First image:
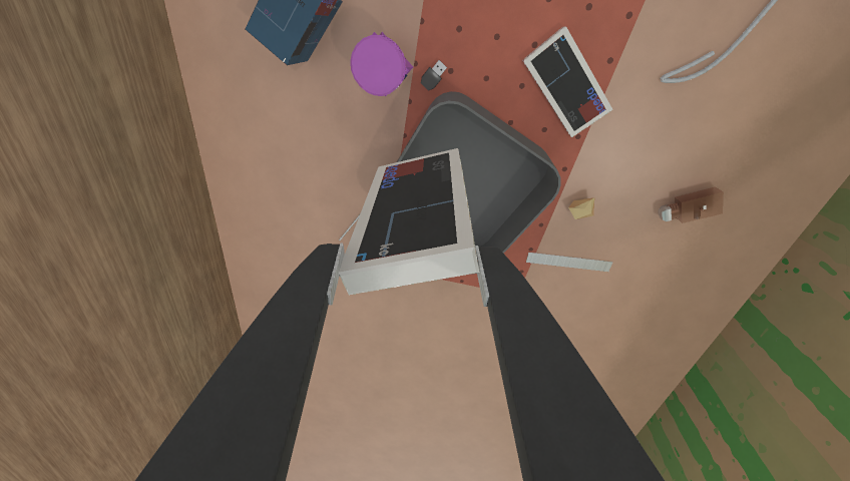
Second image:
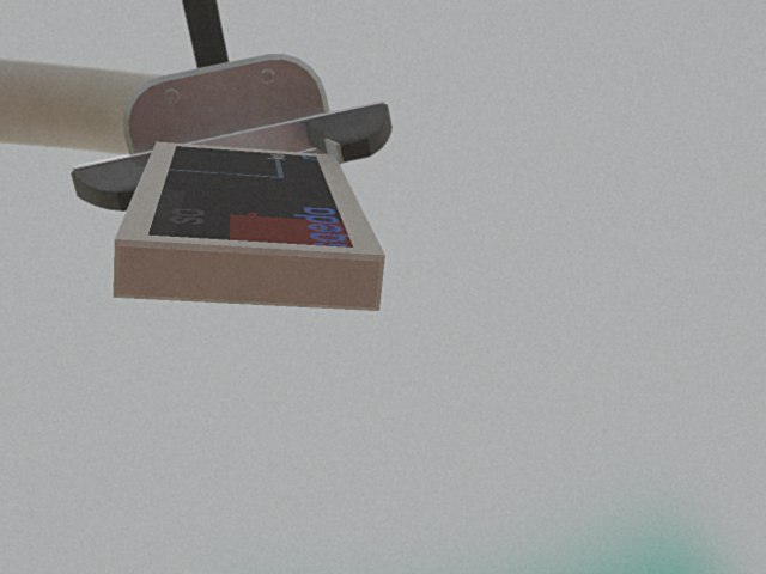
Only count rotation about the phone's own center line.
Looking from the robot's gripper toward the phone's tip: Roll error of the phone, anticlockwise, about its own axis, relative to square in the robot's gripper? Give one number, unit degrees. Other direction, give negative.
+16
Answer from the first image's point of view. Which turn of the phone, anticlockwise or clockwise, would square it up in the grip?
Clockwise
